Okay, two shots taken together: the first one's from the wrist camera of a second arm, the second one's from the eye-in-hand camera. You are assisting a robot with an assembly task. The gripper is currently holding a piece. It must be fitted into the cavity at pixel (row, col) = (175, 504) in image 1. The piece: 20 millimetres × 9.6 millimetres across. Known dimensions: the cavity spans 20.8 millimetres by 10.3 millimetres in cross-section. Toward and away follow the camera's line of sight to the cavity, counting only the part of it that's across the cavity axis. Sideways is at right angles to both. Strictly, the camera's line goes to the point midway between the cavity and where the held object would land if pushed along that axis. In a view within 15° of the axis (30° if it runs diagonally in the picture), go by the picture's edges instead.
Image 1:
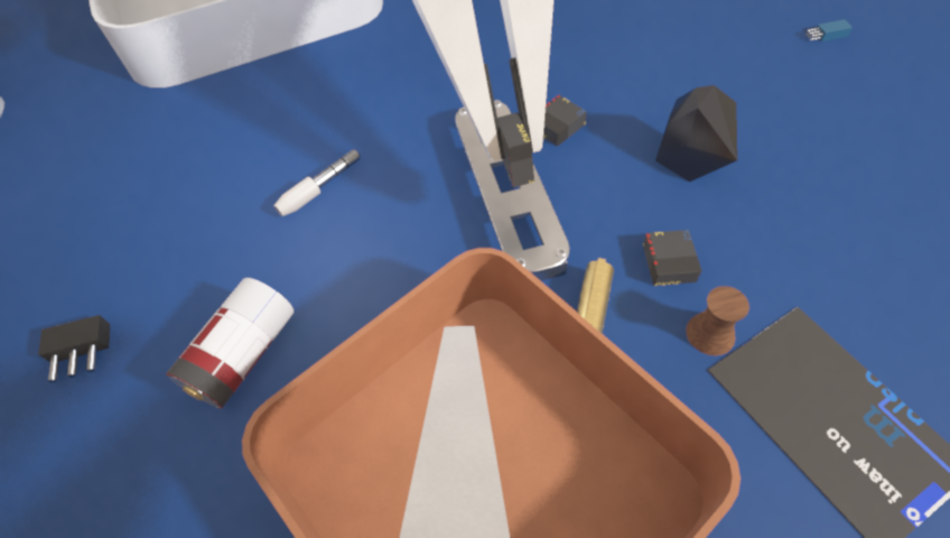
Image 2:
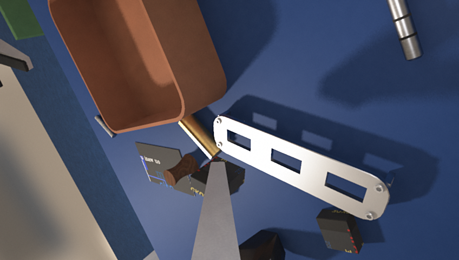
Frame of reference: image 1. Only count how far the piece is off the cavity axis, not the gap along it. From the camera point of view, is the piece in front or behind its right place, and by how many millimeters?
In front, 20 mm

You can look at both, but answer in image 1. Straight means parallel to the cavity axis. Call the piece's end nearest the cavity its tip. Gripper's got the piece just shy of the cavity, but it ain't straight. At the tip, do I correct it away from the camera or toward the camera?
Away

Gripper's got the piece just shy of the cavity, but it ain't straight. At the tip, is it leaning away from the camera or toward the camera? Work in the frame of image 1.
Toward

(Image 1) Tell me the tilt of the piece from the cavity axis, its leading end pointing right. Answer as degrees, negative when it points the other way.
5.0

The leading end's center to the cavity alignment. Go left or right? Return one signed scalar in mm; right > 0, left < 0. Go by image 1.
-6

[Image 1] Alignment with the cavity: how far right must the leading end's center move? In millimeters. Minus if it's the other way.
-6
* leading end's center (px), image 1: (517, 170)
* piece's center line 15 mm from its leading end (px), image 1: (514, 145)
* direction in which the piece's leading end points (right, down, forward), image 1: [0.13, 0.59, 0.80]
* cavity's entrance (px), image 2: (285, 160)
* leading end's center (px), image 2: (230, 168)
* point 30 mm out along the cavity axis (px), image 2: (256, 188)
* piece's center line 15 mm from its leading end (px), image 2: (214, 181)
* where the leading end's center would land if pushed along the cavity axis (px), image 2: (256, 148)
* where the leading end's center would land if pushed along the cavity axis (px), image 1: (517, 207)
